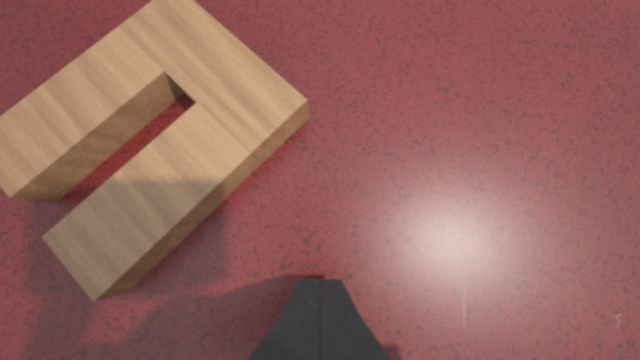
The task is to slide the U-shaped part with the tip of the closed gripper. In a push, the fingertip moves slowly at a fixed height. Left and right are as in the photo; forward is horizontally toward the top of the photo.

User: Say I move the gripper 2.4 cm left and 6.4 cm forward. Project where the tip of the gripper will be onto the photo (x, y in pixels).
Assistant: [255, 109]

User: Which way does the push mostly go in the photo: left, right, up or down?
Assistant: up

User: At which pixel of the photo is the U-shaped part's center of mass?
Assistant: [158, 124]

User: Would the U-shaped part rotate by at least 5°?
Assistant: Yes

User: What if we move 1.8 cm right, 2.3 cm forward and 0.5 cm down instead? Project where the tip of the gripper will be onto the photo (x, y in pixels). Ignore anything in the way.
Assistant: [368, 218]

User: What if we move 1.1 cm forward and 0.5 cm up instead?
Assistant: [320, 254]
